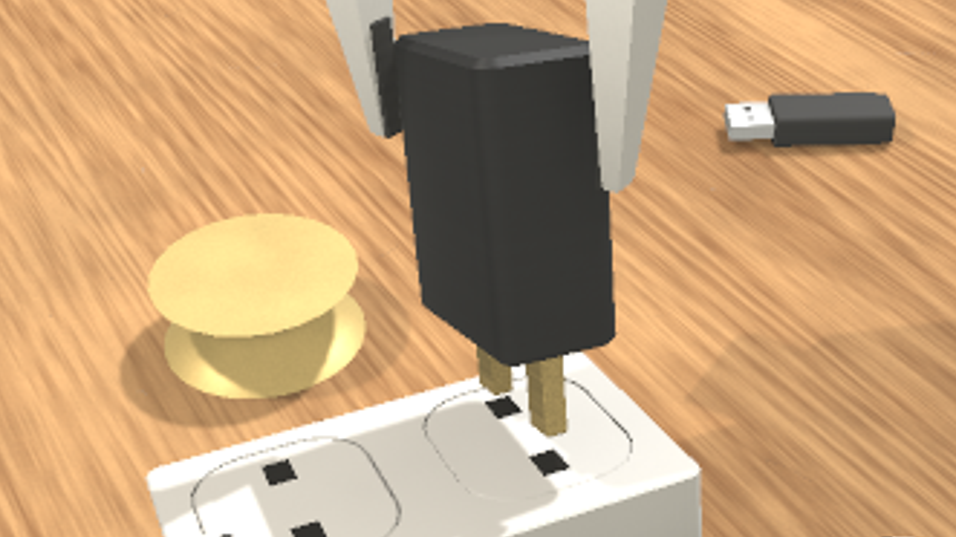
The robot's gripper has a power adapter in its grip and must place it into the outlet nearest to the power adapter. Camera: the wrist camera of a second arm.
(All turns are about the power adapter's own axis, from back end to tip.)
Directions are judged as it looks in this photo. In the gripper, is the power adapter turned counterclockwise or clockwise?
clockwise
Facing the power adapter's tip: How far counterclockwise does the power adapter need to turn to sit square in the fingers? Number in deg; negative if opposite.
-30
